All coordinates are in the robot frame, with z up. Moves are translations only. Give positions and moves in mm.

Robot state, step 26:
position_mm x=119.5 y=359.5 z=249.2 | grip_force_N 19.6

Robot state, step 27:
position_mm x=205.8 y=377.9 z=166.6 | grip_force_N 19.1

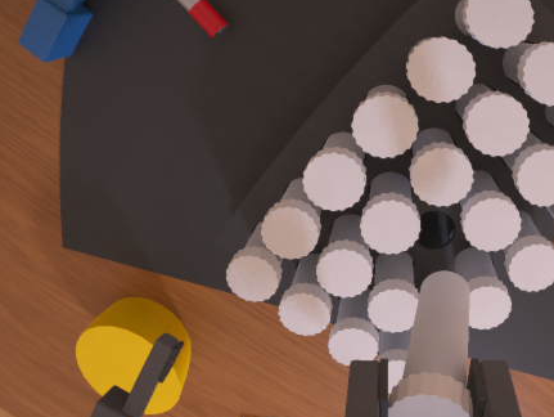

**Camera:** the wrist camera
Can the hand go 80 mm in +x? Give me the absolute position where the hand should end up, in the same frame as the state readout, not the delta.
x=285.8 y=377.9 z=166.6
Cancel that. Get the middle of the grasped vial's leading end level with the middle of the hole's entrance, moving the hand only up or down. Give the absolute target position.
x=205.8 y=377.9 z=110.0
